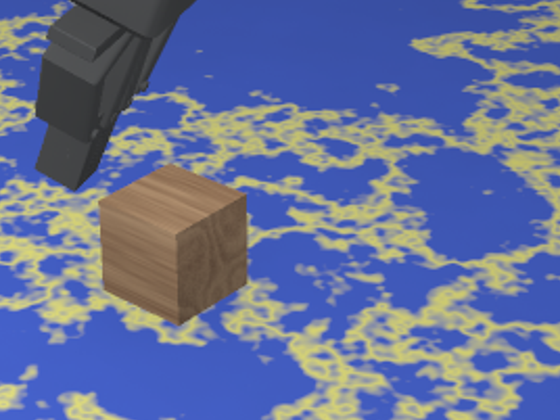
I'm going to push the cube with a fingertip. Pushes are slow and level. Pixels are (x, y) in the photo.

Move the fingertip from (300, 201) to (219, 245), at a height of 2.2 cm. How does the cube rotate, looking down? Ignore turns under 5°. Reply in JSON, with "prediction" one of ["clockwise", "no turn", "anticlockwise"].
{"prediction": "clockwise"}
